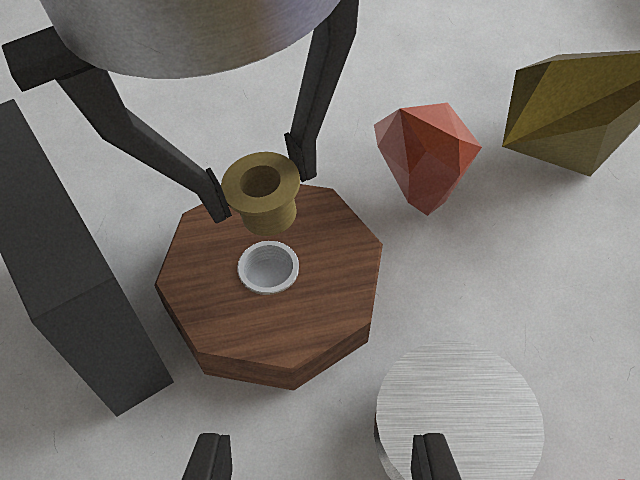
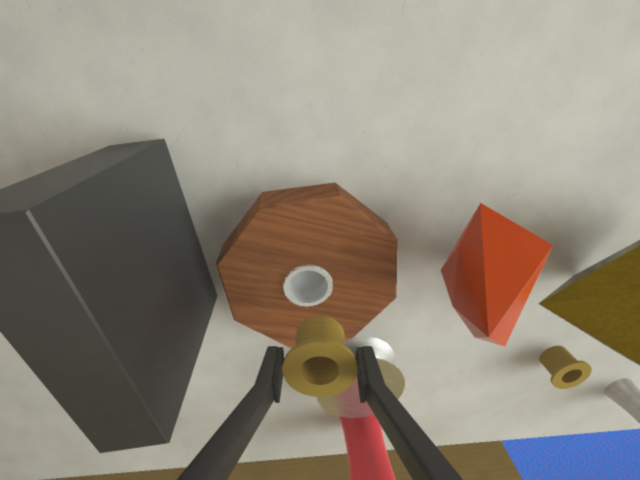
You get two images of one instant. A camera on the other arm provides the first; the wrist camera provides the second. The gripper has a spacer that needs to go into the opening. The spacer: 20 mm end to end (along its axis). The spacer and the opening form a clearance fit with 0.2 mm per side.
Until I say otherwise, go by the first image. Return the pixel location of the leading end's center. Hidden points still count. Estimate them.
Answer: (269, 213)
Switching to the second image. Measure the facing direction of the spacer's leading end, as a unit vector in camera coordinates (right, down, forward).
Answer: [0.00, -0.42, 0.91]
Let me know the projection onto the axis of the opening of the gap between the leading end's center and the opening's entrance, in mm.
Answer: 37
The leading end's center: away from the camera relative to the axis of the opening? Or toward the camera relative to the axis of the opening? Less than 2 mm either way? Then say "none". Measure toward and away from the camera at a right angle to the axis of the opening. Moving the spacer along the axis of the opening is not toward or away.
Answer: none
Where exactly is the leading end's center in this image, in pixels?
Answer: (319, 335)
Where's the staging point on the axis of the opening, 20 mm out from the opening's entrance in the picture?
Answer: (310, 311)
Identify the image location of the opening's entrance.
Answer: (308, 287)
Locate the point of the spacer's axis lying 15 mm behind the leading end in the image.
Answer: (319, 360)
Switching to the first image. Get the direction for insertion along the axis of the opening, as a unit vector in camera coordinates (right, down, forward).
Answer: [0.00, 0.57, 0.82]
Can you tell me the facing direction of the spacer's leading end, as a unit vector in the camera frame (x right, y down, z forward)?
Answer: [0.10, 0.58, 0.81]
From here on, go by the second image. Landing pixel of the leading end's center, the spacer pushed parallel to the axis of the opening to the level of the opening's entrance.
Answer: (314, 286)
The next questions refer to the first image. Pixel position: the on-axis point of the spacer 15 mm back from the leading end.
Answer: (262, 189)
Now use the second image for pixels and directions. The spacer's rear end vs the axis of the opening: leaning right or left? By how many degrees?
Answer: 4 deg left
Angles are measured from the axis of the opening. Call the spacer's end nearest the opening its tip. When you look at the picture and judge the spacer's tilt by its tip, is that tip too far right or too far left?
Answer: The tip is too far right.
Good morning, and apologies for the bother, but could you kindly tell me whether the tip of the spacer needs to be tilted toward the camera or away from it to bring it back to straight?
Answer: Toward
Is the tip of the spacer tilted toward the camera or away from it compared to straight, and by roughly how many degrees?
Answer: Away from the camera, 4°
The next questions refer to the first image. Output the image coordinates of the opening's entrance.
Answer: (268, 265)
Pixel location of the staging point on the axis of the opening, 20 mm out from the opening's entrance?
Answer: (264, 241)
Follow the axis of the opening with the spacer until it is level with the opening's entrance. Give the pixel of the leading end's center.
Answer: (275, 262)
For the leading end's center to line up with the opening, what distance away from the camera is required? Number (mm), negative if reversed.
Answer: -2
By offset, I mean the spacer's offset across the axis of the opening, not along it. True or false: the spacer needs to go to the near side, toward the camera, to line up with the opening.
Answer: True
